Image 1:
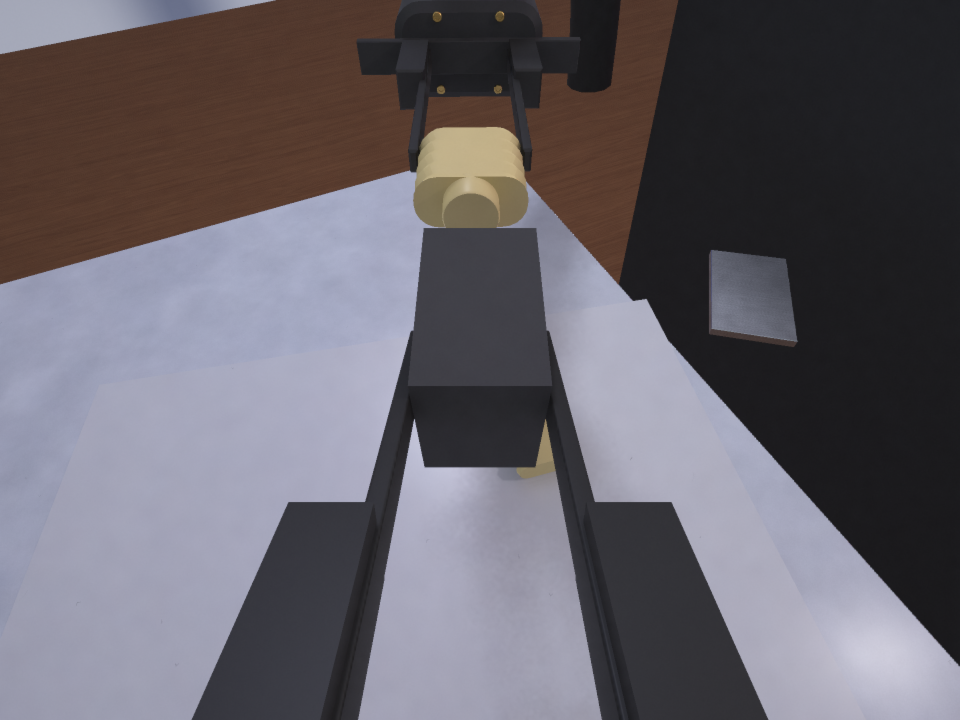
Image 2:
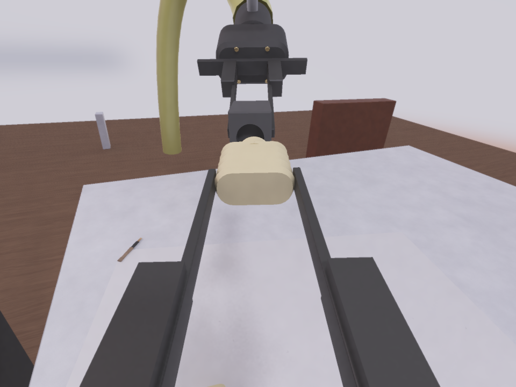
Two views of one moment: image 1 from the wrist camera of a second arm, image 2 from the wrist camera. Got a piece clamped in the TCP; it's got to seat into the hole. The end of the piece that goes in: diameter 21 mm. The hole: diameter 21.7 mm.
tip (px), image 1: (471, 218)
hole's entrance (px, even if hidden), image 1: (480, 275)
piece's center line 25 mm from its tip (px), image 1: (470, 182)
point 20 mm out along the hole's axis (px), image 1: (480, 234)
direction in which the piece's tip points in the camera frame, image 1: [0.02, 0.75, -0.66]
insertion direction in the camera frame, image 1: [0.00, 0.80, -0.59]
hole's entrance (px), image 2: (250, 138)
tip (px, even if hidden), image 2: (254, 150)
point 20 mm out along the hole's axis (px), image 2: (249, 145)
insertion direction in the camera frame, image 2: [0.00, -0.45, 0.89]
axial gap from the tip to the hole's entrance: 30 mm
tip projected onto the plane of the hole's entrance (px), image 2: (254, 138)
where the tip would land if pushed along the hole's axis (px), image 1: (470, 276)

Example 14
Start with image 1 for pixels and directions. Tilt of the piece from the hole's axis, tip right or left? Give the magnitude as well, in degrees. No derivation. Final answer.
right, 1°

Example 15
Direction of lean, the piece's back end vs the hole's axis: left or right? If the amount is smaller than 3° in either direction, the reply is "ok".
ok

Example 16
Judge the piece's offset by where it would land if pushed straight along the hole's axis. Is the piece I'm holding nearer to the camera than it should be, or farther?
It's farther than it should be.

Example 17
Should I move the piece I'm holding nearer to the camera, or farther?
I should move it nearer.

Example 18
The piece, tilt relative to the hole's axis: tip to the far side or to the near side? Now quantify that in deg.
near side, 5°
